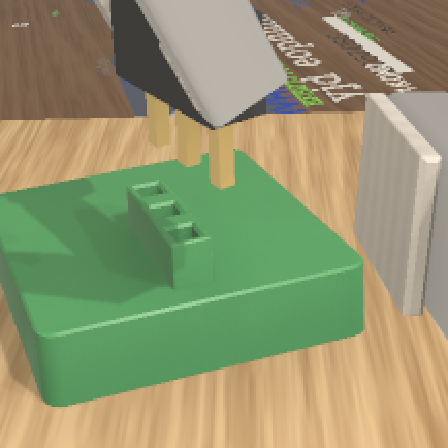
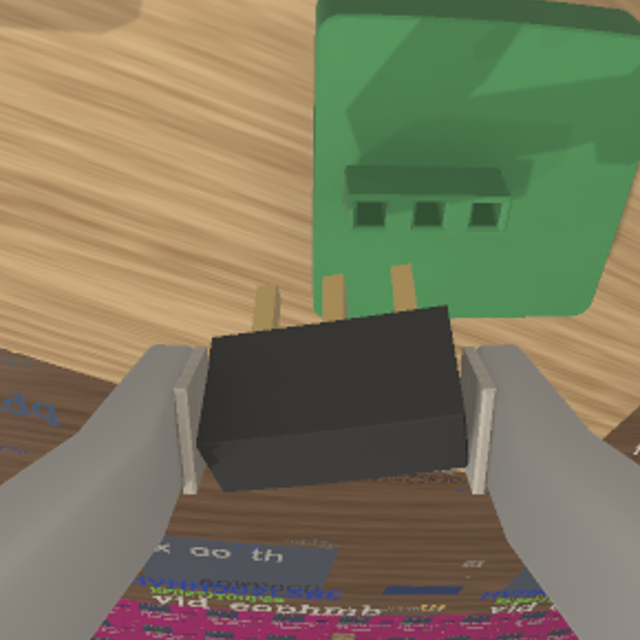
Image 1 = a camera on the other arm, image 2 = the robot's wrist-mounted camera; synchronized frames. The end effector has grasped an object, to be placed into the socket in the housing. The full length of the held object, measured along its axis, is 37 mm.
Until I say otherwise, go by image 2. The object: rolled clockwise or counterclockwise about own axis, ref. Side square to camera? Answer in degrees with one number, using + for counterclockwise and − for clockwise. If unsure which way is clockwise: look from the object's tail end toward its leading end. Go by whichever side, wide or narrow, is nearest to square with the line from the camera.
11
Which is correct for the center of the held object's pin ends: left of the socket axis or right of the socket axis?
left
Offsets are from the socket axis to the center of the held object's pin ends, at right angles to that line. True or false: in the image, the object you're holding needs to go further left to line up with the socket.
False
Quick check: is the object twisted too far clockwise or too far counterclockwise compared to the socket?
counterclockwise
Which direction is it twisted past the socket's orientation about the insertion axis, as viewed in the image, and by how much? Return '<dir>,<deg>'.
counterclockwise,13
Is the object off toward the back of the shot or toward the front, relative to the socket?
Toward the front
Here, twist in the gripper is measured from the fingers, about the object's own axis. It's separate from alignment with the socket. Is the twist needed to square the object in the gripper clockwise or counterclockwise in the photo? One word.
clockwise
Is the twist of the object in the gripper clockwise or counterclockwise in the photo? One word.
counterclockwise
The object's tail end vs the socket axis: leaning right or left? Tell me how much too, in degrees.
left, 2°
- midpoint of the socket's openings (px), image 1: (165, 209)
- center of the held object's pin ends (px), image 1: (189, 162)
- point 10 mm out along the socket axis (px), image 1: (162, 171)
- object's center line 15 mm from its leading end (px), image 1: (186, 97)
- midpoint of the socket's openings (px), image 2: (430, 216)
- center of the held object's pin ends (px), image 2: (334, 282)
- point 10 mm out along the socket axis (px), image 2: (437, 246)
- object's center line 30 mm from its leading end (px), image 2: (334, 418)
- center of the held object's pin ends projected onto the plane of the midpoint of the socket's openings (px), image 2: (330, 214)
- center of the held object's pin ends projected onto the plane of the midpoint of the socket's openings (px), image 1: (195, 248)
